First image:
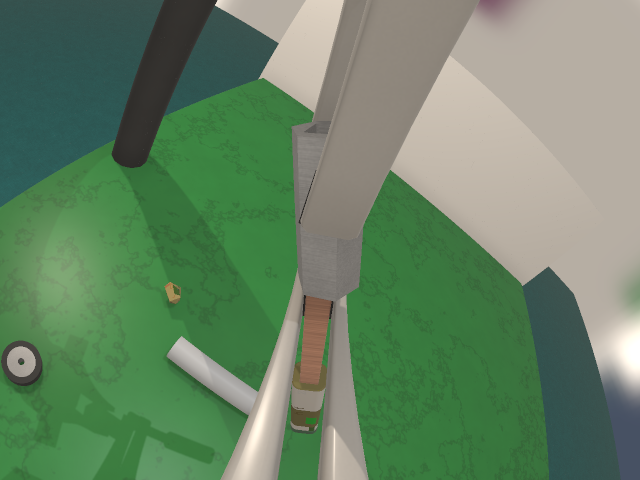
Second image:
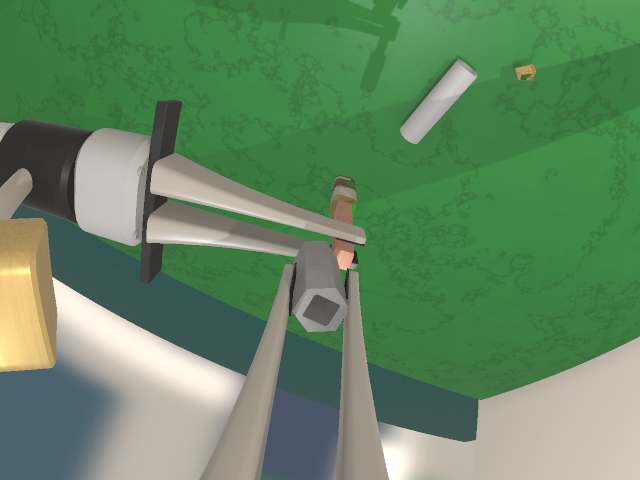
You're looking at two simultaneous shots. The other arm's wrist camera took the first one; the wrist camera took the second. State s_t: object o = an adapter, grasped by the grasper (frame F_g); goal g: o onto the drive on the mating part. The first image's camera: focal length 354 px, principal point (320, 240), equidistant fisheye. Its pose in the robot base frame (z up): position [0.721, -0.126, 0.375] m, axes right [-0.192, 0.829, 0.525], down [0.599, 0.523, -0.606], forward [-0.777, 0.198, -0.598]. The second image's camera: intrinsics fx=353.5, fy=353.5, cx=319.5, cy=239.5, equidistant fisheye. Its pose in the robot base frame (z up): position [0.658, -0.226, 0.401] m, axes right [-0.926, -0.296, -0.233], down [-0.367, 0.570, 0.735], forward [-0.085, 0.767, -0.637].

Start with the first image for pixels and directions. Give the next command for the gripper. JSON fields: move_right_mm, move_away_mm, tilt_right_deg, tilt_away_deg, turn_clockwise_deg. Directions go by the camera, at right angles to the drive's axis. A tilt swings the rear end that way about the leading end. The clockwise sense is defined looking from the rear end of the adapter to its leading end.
{"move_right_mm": -2.4, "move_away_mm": 12.0, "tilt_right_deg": 5, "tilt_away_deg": -6, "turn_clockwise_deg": -14}
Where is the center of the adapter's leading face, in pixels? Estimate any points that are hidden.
(327, 281)
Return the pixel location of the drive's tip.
(323, 258)
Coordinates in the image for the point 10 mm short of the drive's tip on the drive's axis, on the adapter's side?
(326, 235)
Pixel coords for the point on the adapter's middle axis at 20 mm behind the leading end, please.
(328, 226)
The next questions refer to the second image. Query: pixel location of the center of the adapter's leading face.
(315, 258)
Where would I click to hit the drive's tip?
(341, 259)
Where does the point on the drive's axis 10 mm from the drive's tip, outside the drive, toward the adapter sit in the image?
(341, 269)
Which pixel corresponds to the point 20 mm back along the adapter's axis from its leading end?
(317, 276)
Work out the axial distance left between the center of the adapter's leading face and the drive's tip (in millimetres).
1
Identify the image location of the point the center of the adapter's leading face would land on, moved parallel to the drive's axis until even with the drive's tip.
(315, 257)
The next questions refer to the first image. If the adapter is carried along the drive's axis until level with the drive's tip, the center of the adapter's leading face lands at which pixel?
(327, 284)
